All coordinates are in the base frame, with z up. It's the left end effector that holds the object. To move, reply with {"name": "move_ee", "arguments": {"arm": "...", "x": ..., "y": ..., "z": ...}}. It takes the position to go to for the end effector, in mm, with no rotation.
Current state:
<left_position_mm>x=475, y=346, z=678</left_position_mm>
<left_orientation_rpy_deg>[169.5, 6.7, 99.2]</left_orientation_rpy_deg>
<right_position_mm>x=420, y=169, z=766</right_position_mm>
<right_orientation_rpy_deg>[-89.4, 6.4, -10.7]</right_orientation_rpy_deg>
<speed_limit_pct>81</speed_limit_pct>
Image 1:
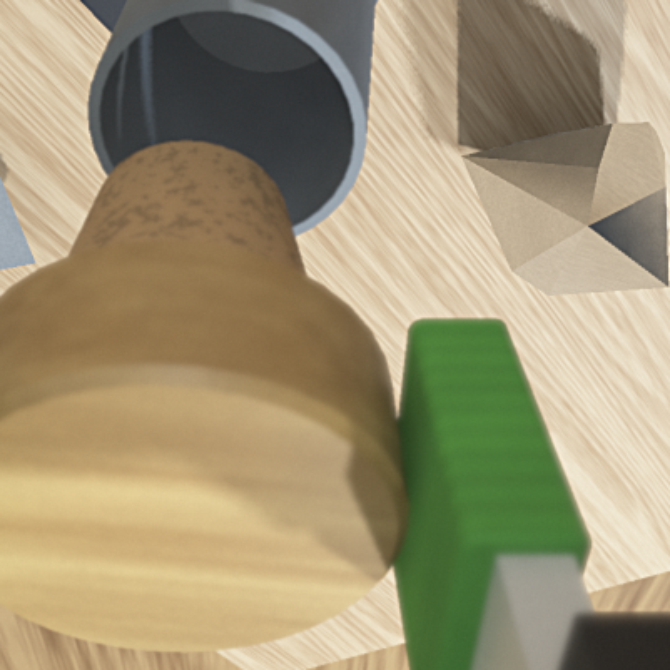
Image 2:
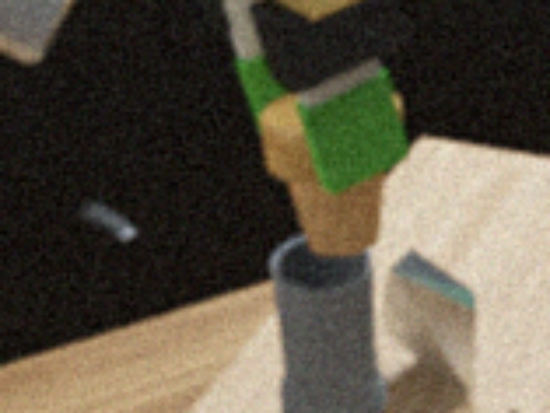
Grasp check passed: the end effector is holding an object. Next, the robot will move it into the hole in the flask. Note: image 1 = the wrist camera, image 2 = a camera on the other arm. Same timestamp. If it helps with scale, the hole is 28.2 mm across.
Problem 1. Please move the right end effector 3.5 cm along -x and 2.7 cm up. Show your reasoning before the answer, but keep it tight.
Now at x=420, y=169, z=766
Move by x=-35, y=0, z=27
x: 420 - 35 = 385
y: 169 + 0 = 169
z: 766 + 27 = 793
So: {"name": "move_ee", "arguments": {"arm": "right", "x": 385, "y": 169, "z": 793}}
